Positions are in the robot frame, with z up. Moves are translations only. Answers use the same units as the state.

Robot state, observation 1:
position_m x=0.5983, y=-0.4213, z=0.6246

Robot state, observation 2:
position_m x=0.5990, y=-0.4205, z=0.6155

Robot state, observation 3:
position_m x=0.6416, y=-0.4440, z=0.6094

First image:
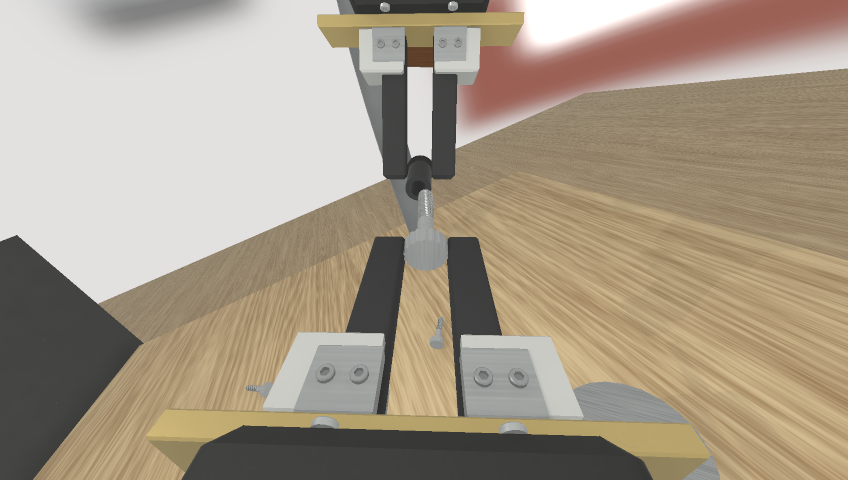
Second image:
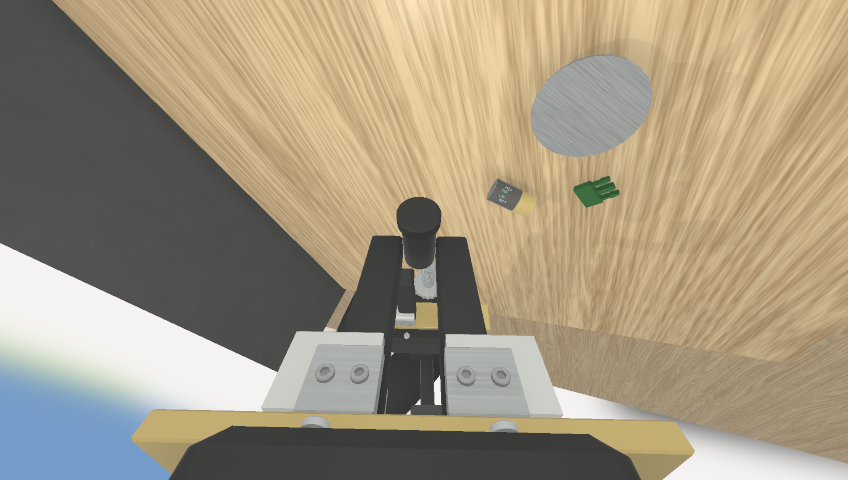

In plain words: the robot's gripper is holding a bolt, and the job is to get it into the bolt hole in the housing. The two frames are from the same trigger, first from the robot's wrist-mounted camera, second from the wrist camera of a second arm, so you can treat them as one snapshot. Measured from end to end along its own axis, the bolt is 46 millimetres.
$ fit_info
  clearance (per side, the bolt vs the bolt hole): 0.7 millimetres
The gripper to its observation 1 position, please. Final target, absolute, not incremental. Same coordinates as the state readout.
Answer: x=0.5983, y=-0.4213, z=0.6246
